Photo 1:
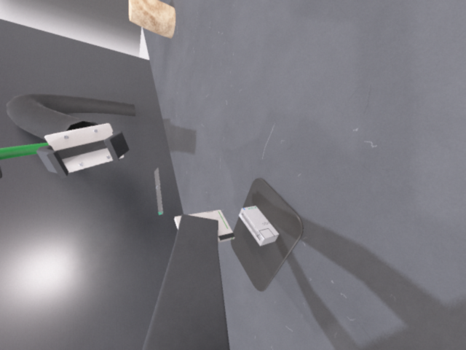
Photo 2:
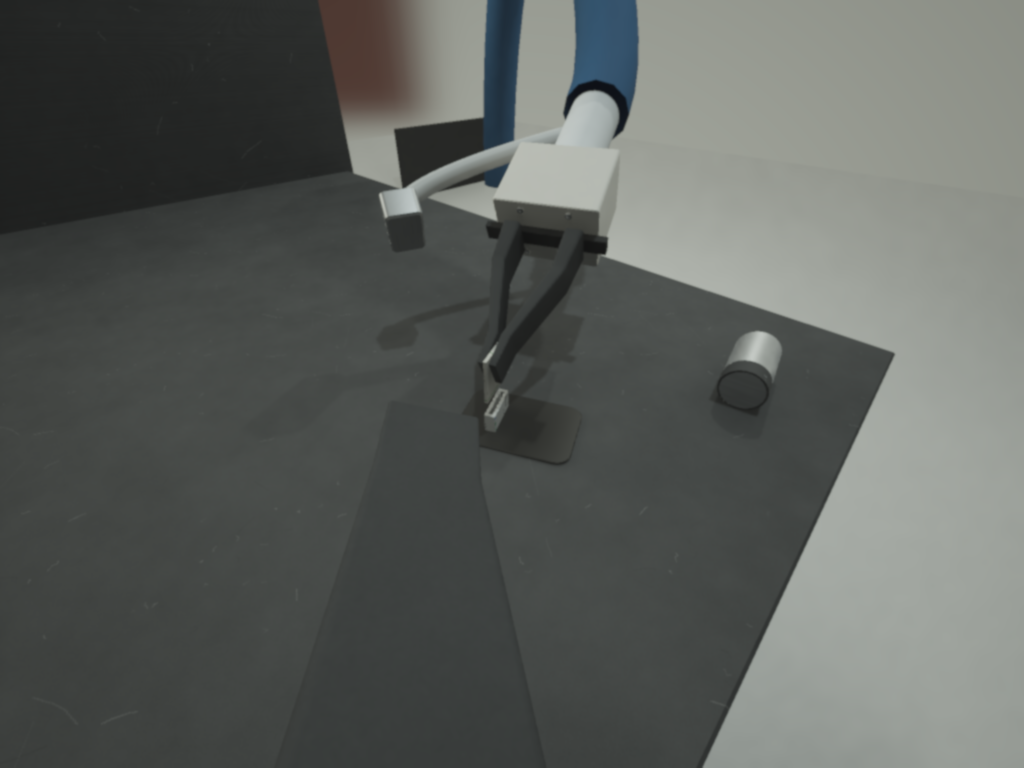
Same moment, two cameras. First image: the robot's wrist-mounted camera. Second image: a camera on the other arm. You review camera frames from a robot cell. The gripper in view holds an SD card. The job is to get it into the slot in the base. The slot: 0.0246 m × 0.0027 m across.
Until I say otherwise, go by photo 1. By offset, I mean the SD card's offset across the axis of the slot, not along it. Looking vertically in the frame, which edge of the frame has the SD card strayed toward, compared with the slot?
The top edge

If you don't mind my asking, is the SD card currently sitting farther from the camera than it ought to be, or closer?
farther

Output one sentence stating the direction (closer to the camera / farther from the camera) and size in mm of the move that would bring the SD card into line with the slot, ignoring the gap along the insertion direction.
Move it 5 mm closer to the camera.
